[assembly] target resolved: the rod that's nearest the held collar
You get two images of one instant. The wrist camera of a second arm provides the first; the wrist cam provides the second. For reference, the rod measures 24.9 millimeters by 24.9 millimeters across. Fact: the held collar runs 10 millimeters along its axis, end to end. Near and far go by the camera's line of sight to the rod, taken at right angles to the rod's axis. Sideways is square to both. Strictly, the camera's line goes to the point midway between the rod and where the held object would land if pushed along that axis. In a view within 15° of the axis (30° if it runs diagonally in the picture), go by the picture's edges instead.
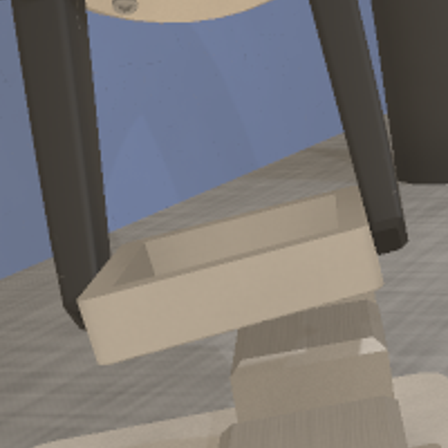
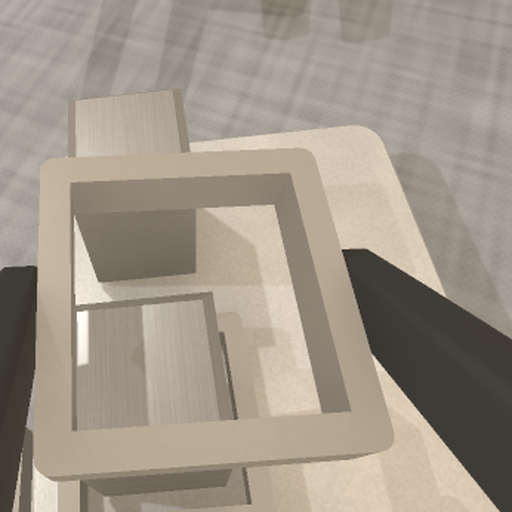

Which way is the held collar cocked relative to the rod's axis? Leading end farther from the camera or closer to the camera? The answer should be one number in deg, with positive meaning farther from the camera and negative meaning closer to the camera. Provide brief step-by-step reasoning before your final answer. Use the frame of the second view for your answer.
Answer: Leading end at (187, 309)
10 mm back along its center line: (195, 285)
If it were straight, that would be at (186, 281)
The difference has a component of 4.3 px closer to the camera
At about 7.23 px/mm, that's 4.3 / 7.23 = 0.6 mm
Its top leans asin(0.6 / 10) = 3° that way, so its leading end points farther from the camera
=> 3
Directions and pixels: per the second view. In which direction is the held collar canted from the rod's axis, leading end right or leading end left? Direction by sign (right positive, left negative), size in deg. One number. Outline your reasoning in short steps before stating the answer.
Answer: Leading end at (187, 309)
10 mm back along its center line: (195, 285)
If it were straight, that would be at (186, 281)
The difference has a component of 8.7 px right
At about 7.59 px/mm, that's 8.7 / 7.59 = 1.1 mm
Its top leans asin(1.1 / 10) = 6° that way, so its leading end points left
=> -6
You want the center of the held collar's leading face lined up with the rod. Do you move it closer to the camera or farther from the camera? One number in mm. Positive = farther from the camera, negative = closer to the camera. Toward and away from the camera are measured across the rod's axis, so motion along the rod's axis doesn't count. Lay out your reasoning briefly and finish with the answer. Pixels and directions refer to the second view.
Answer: The second view: leading end at (187, 309), rod at (144, 370)
The first view: leading end at (252, 293), rod at (308, 327)
Let g be the gap along the axis, d the offset away from the second view's camera, and s the offset to the right in the second view
s ≈ 7.7 mm
In the second view it looks 6.3 mm out along the axis: 0.26 g + 0.95 d - 0.15 s = 6.3
In the first view it looks 7.2 mm out along the axis: 0.95 g - 0.32 d = 7.2
Solving: g = 9.4 mm, d = 5.3 mm
=> -5.3
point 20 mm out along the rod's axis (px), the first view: (290, 217)
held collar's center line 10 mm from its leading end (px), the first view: (235, 236)
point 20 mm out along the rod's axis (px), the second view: (132, 327)
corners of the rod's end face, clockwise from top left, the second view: (77, 311), (202, 299), (222, 439), (78, 452)
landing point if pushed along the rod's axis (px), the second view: (188, 330)
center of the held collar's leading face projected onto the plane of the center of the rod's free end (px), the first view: (261, 346)
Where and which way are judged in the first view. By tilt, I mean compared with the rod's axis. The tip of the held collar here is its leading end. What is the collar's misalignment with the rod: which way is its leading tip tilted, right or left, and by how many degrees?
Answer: Right, 7 degrees
